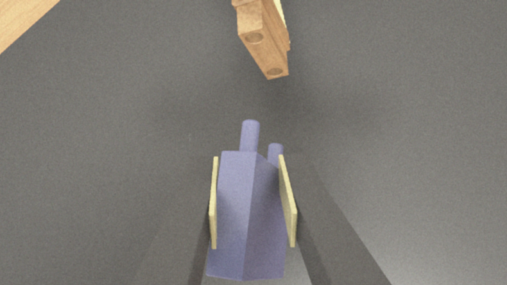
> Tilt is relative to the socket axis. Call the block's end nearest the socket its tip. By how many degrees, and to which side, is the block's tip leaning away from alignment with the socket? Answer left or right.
10 degrees, right

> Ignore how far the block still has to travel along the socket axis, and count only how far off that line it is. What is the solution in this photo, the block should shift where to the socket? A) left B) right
B

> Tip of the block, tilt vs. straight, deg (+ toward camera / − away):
6°

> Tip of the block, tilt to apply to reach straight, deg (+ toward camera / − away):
-6°

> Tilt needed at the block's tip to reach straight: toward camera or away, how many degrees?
Away, 6°

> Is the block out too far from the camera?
No
